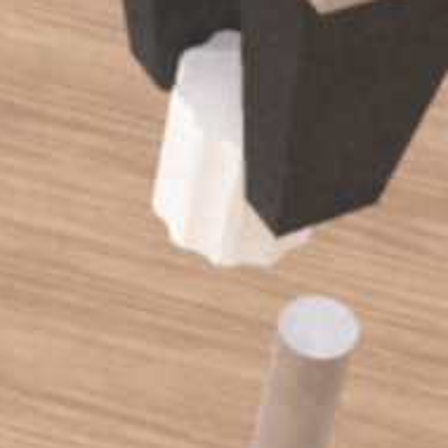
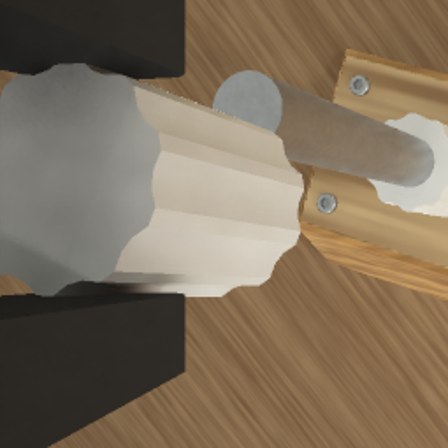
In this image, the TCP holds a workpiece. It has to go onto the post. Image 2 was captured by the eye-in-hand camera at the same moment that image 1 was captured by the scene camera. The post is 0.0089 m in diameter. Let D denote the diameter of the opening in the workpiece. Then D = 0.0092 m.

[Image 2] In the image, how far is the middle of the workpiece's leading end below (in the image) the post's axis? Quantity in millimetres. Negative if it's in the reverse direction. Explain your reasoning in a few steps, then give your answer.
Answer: Leading end at [224, 206], post at [246, 109]
Gap along the axis ≈ 10.7 mm
Pushed straight on, it lands at [287, 213]
Its miss has a component of 92.3 px down in the image
Scale that way ≈ 8.94 px/mm
Offset = 92.3 / 8.94 = 10.3 mm
Final answer: 10.3
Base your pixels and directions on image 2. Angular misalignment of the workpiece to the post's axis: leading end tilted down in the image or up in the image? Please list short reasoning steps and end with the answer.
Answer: Leading end at [224, 206]
10 mm back along its center line: [144, 191]
If it were straight, that would be at [144, 198]
The difference has a component of 6.4 px up in the image
At about 12.07 px/mm, that's 6.4 / 12.07 = 0.5 mm
Its rear end leans asin(0.5 / 10) = 3° that way, so its leading end points down in the image
Final answer: down
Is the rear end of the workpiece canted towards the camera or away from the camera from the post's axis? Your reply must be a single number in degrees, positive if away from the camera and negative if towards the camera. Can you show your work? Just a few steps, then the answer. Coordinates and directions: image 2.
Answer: If it were straight, the workpiece would be seen about 37° from end-on
It's seen about 37° from end-on
Its rear end leans 37 - 37 = 0°
Final answer: 0
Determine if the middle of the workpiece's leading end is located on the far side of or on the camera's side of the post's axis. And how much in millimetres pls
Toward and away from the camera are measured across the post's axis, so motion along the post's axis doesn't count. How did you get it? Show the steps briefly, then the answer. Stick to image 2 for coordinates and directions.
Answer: Image 2: leading end at [224, 206], post at [246, 109]
Image 1: leading end at [234, 205], post at [318, 326]
Let g be the gap along the axis, d the offset away from image 2's camera, and s the offset downward in image 2
s ≈ 10.3 mm
In image 2 it looks -0.5 mm out along the axis: 0.6 g + 0.8 d - 0.08 s = -0.5
In image 1 it looks -11.8 mm across the axis (right is positive): 0.87 d - 0.5 s = -11.8
Solving: g = 10.7 mm, d = -7.6 mm
Final answer: camera's side, 7.6 mm
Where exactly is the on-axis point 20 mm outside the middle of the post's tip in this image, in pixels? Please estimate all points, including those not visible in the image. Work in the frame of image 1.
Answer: [347, 206]
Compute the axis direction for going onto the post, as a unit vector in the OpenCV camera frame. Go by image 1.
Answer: [-0.27, 0.62, 0.73]
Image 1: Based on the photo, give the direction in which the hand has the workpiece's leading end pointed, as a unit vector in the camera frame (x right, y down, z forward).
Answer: [-0.31, 0.58, 0.75]
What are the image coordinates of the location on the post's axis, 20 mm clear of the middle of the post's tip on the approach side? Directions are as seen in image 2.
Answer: [100, 63]
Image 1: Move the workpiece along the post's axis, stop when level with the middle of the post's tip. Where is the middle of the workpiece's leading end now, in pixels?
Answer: [223, 268]
